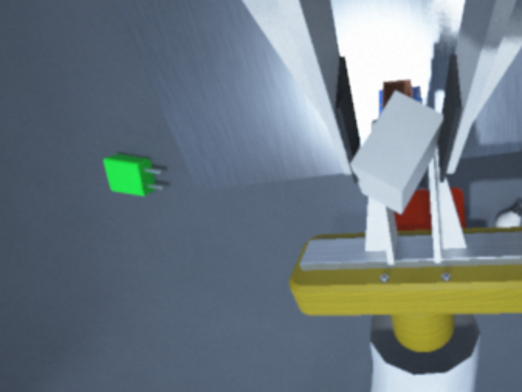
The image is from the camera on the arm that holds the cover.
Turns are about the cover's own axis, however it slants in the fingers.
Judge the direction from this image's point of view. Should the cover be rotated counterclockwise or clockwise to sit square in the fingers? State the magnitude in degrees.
Counterclockwise, 29°
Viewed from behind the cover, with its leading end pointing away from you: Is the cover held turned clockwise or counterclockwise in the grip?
Clockwise
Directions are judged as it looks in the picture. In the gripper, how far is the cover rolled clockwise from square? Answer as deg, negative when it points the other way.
29
